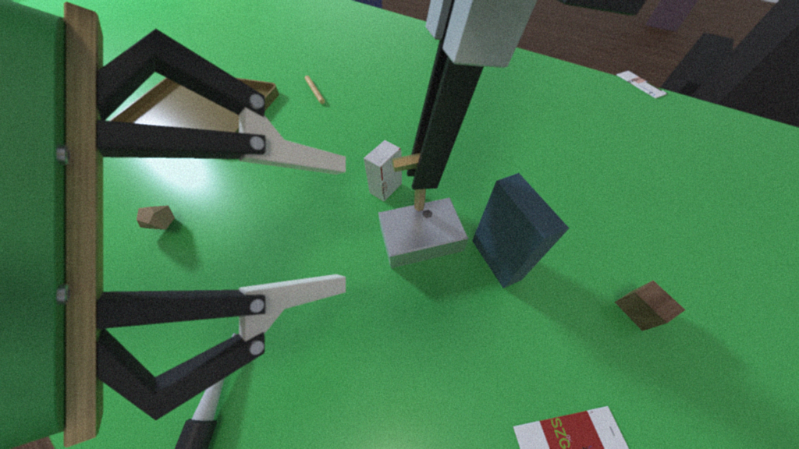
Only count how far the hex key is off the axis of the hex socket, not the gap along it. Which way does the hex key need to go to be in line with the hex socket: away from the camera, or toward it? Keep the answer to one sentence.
It needs to go toward the camera.
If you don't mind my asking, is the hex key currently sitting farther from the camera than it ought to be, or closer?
farther
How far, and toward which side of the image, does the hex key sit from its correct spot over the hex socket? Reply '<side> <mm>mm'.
left 7mm
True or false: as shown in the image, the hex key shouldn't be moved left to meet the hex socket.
True
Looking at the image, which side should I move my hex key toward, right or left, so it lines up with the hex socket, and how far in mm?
Right, 7 mm
